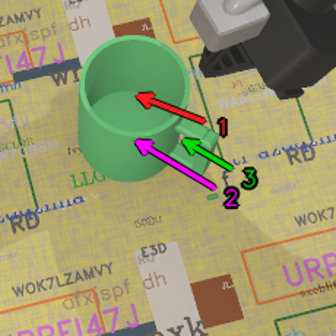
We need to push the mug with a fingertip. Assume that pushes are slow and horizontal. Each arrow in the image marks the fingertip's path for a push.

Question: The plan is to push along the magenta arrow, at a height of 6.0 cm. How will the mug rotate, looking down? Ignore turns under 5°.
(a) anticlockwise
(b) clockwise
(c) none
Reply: b
